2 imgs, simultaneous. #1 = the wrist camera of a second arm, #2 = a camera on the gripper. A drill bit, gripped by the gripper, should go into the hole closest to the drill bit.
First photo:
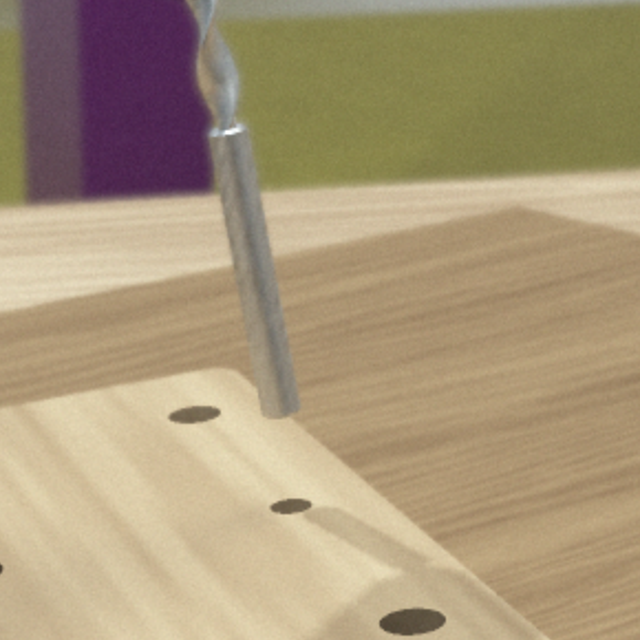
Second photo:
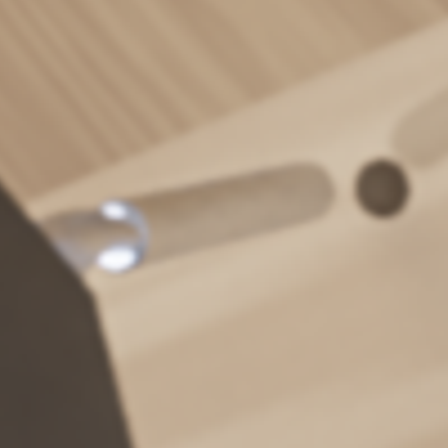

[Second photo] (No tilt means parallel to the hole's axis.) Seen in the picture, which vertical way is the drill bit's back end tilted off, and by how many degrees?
Down, 6°
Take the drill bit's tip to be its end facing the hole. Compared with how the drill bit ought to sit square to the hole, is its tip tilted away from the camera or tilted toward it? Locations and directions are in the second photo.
Toward it
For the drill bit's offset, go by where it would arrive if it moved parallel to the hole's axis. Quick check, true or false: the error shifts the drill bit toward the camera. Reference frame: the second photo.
False
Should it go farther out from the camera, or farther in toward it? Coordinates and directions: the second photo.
Farther in toward the camera, 2.0 mm.
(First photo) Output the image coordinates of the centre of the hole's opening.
x=291, y=506
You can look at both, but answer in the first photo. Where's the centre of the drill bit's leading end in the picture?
x=282, y=414
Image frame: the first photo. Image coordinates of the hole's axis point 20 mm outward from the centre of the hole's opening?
x=270, y=293
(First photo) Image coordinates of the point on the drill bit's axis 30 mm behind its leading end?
x=219, y=85
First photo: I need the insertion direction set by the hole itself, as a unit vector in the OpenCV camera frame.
[0.10, 0.94, 0.34]
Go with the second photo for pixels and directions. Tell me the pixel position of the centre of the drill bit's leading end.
x=310, y=190
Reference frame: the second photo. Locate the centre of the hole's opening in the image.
x=382, y=188
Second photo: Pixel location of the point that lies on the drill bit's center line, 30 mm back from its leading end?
x=79, y=245
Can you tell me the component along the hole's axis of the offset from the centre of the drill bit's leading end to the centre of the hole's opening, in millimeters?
8.1 mm
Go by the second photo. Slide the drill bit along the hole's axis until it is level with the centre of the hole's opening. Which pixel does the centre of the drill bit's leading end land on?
x=351, y=191
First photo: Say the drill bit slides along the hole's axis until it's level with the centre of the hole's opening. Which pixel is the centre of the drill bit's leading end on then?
x=290, y=498
